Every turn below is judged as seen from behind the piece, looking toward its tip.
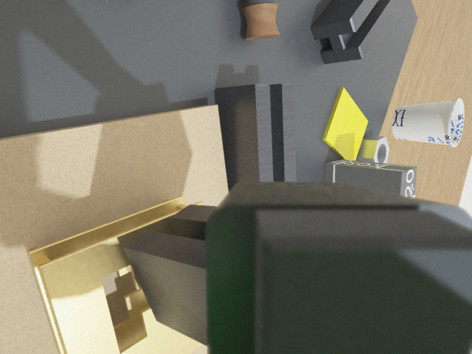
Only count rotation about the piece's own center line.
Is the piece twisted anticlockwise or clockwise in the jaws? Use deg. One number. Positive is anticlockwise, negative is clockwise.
17

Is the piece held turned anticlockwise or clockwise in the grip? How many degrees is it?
17° anticlockwise
